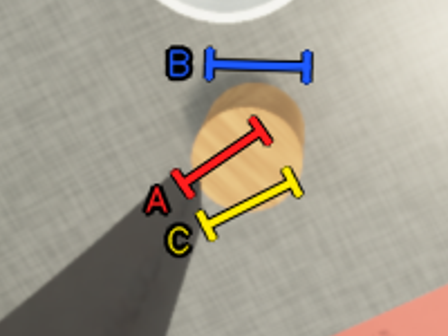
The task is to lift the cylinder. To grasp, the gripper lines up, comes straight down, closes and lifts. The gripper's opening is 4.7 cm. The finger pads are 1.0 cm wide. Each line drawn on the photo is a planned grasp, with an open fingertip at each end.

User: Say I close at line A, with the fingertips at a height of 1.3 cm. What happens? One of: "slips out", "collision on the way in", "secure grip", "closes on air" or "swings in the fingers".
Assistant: collision on the way in
